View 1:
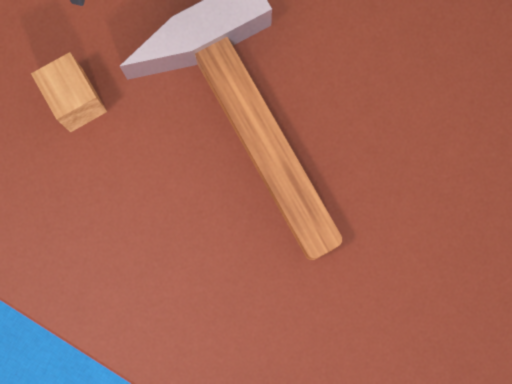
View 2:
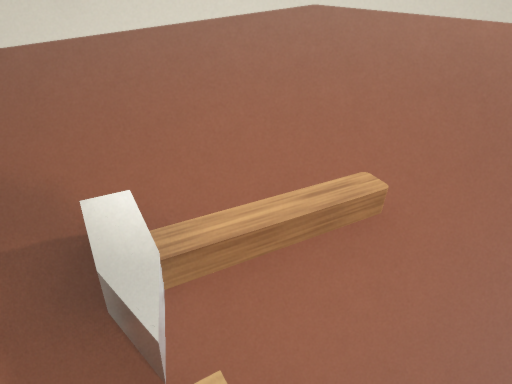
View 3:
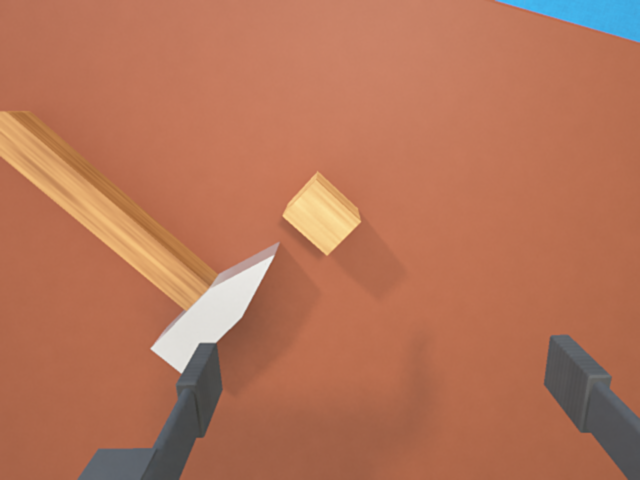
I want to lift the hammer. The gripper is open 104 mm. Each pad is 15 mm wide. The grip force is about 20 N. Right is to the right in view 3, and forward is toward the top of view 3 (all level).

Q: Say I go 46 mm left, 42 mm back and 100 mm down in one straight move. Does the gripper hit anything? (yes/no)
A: no
